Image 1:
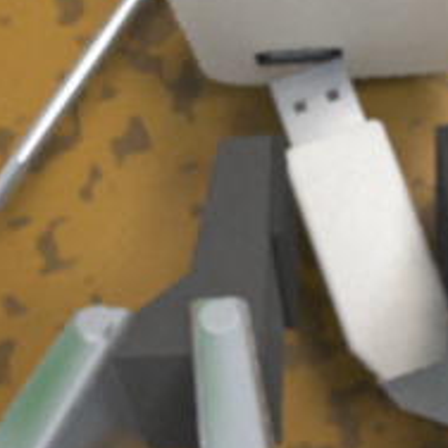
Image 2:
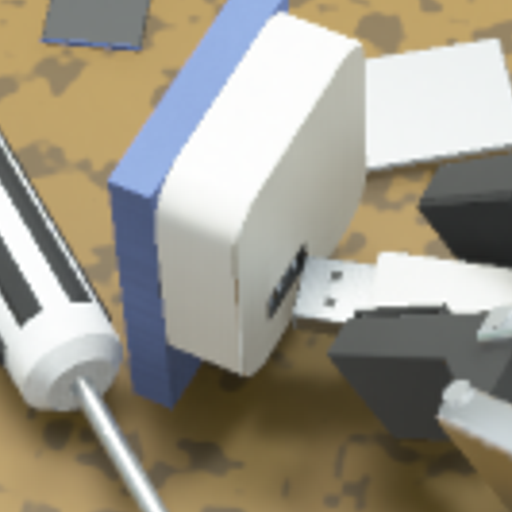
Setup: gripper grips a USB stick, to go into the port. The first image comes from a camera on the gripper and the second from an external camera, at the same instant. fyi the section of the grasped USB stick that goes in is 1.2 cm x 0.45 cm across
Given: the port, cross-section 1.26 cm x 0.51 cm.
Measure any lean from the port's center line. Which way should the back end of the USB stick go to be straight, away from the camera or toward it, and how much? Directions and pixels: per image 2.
Toward the camera, 8 degrees.
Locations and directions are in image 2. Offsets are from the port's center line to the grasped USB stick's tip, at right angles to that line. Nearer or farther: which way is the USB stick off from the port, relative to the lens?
Farther
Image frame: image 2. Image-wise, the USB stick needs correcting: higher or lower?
Higher
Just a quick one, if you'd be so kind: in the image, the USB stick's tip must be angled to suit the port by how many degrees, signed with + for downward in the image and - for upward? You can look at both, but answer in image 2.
-14°
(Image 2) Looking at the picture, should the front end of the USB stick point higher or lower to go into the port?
higher
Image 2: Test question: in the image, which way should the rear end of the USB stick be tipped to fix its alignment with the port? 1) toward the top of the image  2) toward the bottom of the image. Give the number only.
2
